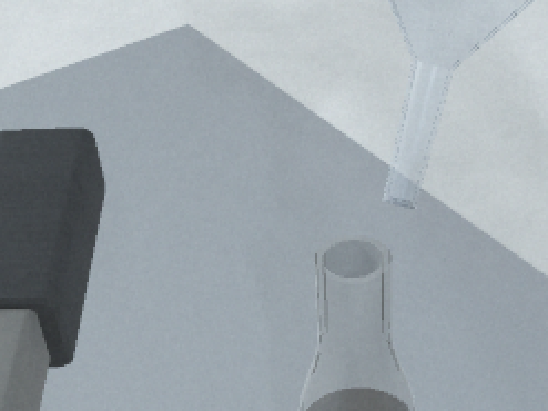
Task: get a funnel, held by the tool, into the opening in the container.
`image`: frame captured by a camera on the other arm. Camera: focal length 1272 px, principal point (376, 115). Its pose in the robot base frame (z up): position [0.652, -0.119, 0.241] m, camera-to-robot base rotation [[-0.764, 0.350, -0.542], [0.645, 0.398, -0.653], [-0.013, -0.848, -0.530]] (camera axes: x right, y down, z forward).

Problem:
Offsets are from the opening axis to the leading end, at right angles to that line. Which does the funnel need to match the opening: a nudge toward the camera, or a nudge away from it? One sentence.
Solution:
It needs a nudge away from the camera.

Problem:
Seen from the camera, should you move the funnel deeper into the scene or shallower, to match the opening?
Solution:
Deeper

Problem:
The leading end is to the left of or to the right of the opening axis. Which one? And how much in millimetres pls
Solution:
Right, 9.6 mm

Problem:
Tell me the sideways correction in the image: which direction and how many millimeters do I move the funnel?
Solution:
Left, 9.6 mm
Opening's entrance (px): (352, 258)
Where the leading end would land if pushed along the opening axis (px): (399, 294)
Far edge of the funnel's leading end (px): (396, 201)

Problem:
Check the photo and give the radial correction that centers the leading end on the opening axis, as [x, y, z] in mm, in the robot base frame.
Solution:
[-0.3, -15.5, 0.0]

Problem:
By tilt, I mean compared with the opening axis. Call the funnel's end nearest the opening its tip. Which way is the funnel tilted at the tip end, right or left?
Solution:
Left

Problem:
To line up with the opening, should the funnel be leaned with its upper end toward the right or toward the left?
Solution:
Its upper end should be leaned toward the left.
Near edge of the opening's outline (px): (352, 277)

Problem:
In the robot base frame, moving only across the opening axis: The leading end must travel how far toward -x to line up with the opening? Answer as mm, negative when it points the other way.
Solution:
+0.3

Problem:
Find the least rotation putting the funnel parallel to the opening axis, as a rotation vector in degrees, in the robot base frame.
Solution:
[-12, 30, 0]
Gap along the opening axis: 22.8 mm
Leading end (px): (399, 204)

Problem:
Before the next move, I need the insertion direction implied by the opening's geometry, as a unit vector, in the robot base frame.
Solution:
[0.00, 0.00, -1.00]
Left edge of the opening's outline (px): (322, 259)

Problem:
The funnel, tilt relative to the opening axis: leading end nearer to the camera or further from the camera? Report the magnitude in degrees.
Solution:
Nearer, 29°

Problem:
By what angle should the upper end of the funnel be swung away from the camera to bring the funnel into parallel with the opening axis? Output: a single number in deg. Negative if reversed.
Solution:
-29
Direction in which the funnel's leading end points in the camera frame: [-0.23, 0.97, 0.05]
